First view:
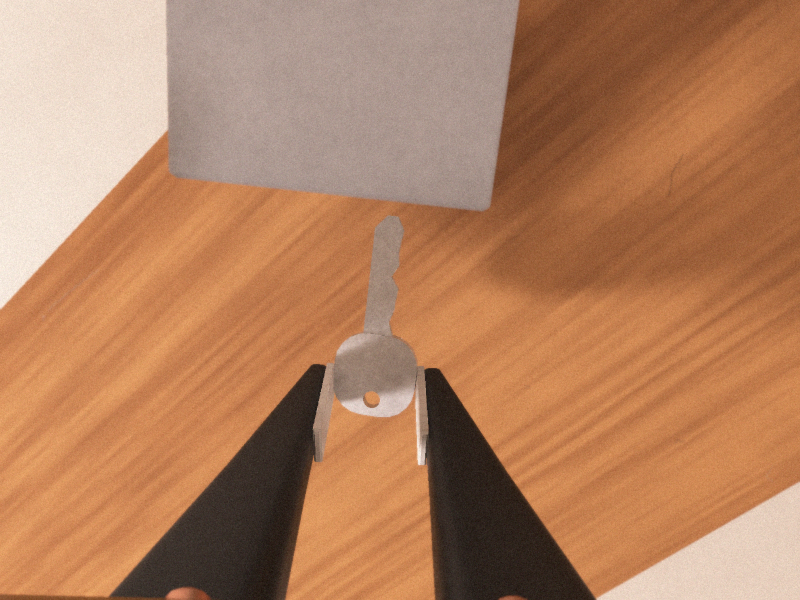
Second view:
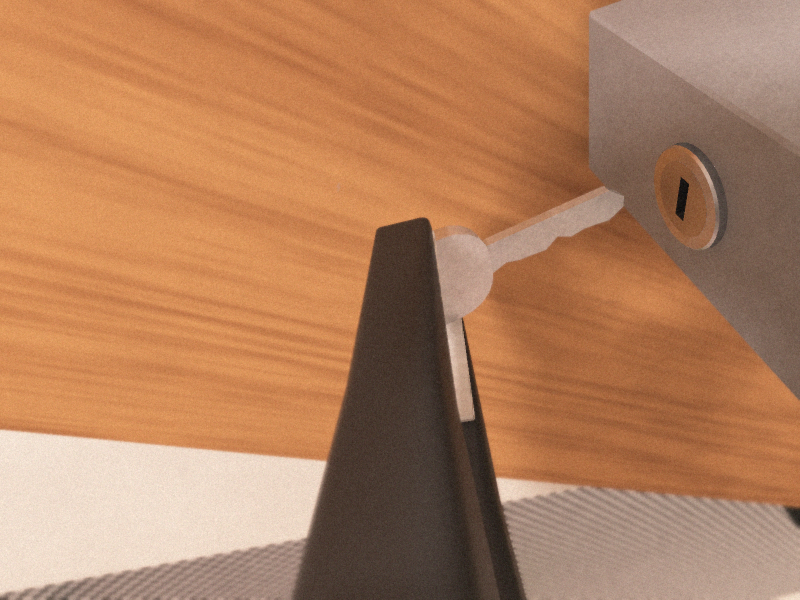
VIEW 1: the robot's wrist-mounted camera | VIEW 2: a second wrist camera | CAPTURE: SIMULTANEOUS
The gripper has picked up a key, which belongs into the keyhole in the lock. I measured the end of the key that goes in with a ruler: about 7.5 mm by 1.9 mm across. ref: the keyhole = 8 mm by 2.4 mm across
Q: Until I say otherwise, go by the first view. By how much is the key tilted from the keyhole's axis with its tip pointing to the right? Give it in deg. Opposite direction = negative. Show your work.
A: Tip at (393, 216)
30 mm back along its center line: (378, 345)
If it were straight, that would be at (381, 340)
The difference has a component of 2.8 px to the left
At about 4.22 px/mm, that's 2.8 / 4.22 = 0.7 mm
Its back end leans asin(0.7 / 30) = 1° that way, so its tip points to the right
Final answer: +1
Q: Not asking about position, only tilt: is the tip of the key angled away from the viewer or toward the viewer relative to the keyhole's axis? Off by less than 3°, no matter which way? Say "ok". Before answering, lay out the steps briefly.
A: Tip at (393, 216)
30 mm back along its center line: (378, 345)
If it were straight, that would be at (381, 340)
The difference has a component of 6.6 px toward the viewer
At about 1.48 px/mm, that's 6.6 / 1.48 = 4.5 mm
Its back end leans asin(4.5 / 30) = 9° that way, so its tip points away from the viewer
Final answer: Away
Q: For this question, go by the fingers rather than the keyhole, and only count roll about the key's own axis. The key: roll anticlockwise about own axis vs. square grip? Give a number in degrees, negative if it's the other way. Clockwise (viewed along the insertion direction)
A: +7
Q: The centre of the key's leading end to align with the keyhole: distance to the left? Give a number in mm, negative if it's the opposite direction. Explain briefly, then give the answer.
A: Tip at (393, 216), keyhole at (386, 183)
Gap along the axis ≈ 7.5 mm
Pushed straight in, it lands at (396, 182)
Its miss has a component of 10.1 px to the right
Scale that way ≈ 4.63 px/mm
Offset = 10.1 / 4.63 = 2.2 mm
Final answer: +2.2
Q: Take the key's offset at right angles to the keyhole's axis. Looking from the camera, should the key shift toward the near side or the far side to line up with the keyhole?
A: Near side
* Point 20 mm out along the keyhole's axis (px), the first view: (378, 275)
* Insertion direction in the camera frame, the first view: [0.10, -0.96, -0.27]
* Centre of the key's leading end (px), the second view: (620, 198)
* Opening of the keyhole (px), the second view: (682, 199)
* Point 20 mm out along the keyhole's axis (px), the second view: (570, 236)
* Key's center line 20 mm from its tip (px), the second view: (523, 242)
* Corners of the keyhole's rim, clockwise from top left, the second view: (681, 176), (689, 184), (683, 221), (675, 213)
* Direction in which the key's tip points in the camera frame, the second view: [0.91, -0.41, 0.08]
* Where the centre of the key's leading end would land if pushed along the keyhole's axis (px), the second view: (659, 185)
